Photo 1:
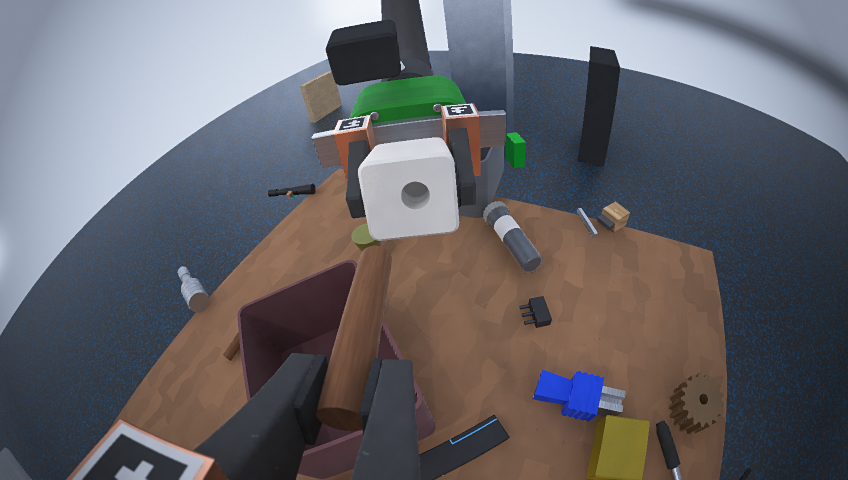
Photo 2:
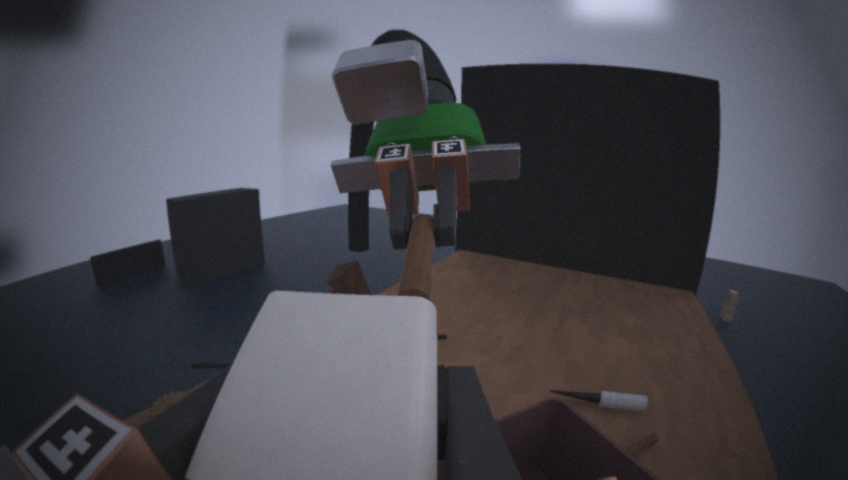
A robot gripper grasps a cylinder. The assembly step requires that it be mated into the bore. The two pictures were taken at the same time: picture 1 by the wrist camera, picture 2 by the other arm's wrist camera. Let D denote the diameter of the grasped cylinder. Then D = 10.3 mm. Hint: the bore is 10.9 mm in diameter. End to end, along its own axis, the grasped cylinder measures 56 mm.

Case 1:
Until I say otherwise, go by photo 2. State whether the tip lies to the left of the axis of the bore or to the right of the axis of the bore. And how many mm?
Right, 15.8 mm
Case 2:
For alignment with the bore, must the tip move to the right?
No
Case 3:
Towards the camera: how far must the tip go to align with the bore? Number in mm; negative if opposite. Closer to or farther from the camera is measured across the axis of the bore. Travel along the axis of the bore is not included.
+8.6
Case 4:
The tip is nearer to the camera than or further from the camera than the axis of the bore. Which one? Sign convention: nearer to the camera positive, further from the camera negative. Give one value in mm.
-8.6
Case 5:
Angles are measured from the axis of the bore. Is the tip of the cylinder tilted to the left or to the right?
The tip is tilted to the left.
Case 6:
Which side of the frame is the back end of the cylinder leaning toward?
Right
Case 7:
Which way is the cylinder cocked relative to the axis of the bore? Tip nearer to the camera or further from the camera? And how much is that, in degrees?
Nearer, 4°
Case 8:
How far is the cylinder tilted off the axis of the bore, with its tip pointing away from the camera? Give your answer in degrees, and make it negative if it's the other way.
-4
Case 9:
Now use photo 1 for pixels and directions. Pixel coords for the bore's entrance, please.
(415, 195)
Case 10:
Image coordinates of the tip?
(376, 259)
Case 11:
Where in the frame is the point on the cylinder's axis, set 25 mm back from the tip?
(363, 313)
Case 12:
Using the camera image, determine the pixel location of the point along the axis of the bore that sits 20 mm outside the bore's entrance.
(414, 215)
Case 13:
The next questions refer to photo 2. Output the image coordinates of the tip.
(413, 302)
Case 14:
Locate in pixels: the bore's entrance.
(345, 338)
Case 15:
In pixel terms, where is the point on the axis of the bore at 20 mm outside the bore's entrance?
(360, 282)
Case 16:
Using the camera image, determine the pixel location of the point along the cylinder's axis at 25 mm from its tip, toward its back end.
(418, 259)
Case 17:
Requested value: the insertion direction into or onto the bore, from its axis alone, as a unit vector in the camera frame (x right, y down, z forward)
[-0.02, 0.54, -0.84]
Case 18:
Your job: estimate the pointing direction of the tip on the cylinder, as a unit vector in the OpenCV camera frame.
[-0.06, 0.47, -0.88]
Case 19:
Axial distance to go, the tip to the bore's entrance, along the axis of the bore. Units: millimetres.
24.8 mm
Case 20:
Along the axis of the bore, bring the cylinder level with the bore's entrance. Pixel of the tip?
(408, 370)
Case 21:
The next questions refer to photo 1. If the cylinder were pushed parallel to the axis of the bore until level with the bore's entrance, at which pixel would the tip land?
(383, 227)
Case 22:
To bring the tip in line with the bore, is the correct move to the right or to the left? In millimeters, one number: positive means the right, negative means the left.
+9.9
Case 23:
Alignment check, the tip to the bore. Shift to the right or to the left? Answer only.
Right
